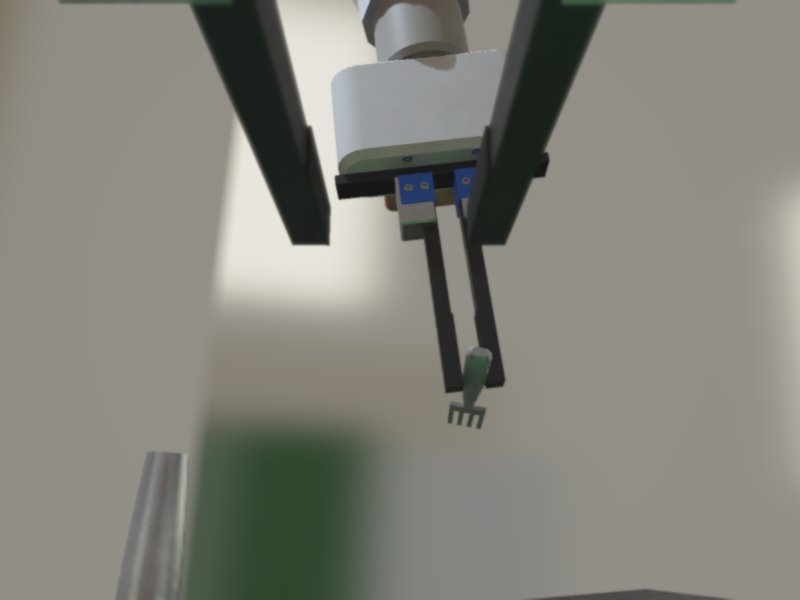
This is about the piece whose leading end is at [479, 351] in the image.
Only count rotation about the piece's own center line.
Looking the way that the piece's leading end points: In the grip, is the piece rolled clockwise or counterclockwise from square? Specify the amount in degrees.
counterclockwise, 18 deg
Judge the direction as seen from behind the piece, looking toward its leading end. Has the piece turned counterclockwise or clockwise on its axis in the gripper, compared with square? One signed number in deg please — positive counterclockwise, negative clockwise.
18
